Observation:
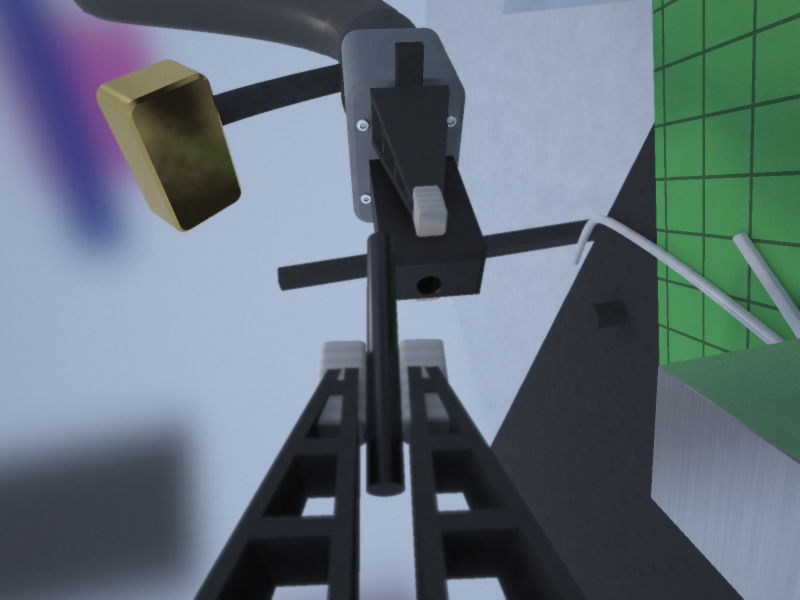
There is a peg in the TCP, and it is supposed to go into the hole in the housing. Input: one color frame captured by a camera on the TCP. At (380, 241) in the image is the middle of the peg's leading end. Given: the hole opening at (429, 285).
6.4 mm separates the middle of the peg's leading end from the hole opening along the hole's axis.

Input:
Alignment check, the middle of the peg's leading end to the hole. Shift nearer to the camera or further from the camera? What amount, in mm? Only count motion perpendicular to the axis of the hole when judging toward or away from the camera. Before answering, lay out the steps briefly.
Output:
Tip at (380, 241), hole at (429, 285)
Gap along the axis ≈ 6.4 mm
Pushed straight in, it lands at (378, 227)
Its miss has a component of 66.6 px nearer to the camera
Scale that way ≈ 2.5 px/mm
Offset = 66.6 / 2.5 = 26.6 mm
Answer: 26.6 mm further
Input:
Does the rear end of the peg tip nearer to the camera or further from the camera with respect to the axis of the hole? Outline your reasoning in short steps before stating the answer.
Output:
Tip at (380, 241)
50 mm back along its center line: (383, 408)
If it were straight, that would be at (401, 398)
The difference has a component of 7.8 px further from the camera
At about 2.69 px/mm, that's 7.8 / 2.69 = 2.9 mm
Its rear end leans asin(2.9 / 50) = 3° that way, so its tip points nearer to the camera
Answer: Further
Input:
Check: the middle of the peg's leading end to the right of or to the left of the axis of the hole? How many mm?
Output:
11.7 mm left
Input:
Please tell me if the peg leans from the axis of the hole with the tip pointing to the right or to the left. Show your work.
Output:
Tip at (380, 241)
50 mm back along its center line: (383, 408)
If it were straight, that would be at (401, 398)
The difference has a component of 20.4 px to the left
At about 4.88 px/mm, that's 20.4 / 4.88 = 4.2 mm
Its rear end leans asin(4.2 / 50) = 5° that way, so its tip points to the right
Answer: Right
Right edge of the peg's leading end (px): (393, 240)
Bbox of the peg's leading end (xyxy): [367, 231, 393, 251]
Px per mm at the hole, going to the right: 3.1
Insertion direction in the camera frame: [-0.11, -0.71, 0.69]
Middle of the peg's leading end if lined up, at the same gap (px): (432, 300)
